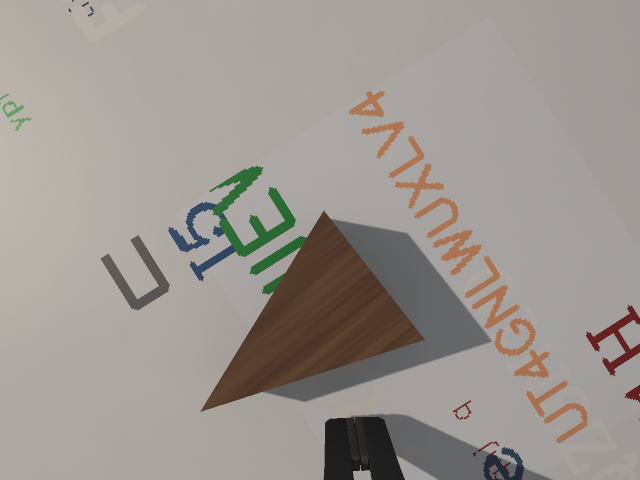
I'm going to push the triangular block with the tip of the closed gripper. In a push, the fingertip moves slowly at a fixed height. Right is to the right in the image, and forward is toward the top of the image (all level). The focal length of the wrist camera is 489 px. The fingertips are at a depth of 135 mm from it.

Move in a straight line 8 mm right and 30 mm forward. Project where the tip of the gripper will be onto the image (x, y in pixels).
[384, 314]

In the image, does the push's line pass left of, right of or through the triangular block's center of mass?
Right of it

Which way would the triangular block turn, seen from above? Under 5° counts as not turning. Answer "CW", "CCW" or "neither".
CCW
